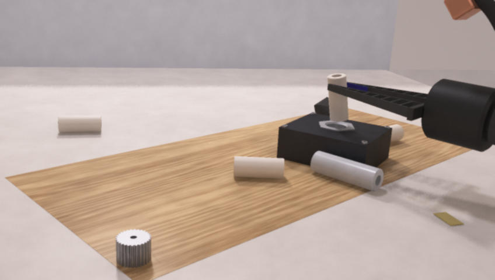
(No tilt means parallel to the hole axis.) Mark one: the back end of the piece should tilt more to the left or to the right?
right
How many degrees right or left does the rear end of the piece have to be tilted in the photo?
8.8° right.
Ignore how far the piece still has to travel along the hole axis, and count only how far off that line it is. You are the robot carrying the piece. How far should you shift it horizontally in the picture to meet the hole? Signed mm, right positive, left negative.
-3 mm
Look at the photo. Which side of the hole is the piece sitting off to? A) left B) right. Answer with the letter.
B
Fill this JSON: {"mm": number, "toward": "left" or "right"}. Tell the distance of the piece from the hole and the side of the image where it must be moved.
{"mm": 3, "toward": "left"}
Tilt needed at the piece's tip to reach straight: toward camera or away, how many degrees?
Toward, 5.8°
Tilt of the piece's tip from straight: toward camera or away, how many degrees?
Away, 5.8°
